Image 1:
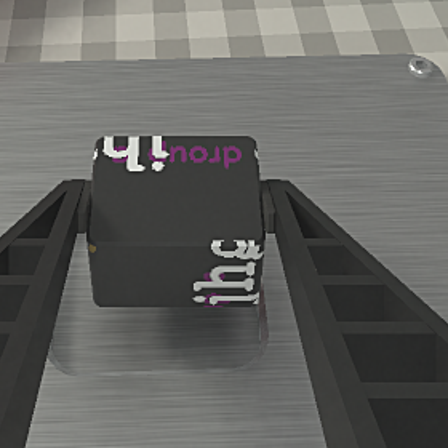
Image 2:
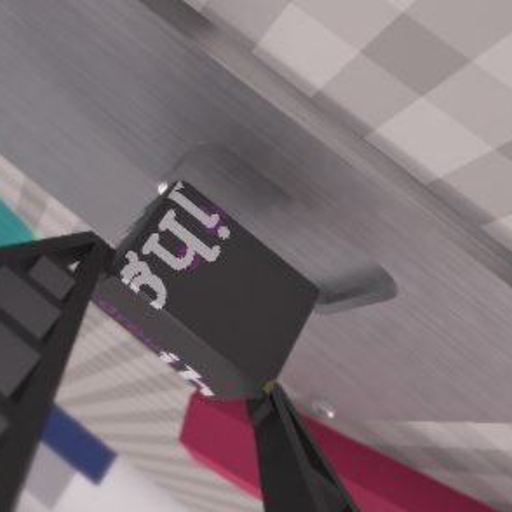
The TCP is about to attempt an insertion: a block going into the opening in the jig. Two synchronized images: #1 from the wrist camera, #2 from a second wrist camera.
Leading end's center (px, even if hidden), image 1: (176, 250)
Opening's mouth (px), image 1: (156, 284)
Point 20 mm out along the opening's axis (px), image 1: (154, 220)
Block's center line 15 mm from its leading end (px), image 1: (176, 203)
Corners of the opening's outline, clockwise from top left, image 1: (63, 216), (247, 211), (265, 363), (47, 370)
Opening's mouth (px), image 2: (265, 235)
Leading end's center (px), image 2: (225, 247)
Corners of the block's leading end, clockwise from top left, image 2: (143, 211), (182, 178), (322, 290), (263, 307)
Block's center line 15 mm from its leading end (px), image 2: (182, 315)
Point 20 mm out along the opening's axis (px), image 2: (208, 327)
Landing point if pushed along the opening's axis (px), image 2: (239, 225)
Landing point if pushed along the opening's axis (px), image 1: (176, 265)
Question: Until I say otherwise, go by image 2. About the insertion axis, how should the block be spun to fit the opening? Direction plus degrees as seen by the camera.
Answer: CCW 1.6°
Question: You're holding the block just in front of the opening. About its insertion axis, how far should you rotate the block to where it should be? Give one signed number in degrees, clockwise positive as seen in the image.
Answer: -1.6°
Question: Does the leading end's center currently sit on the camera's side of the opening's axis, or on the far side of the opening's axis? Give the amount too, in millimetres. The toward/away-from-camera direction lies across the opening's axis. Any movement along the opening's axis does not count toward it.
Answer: 3 mm to the far side
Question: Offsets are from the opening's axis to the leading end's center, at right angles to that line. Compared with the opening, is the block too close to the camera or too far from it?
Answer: Too far
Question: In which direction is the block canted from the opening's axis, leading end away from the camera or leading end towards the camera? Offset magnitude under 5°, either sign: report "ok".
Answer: ok
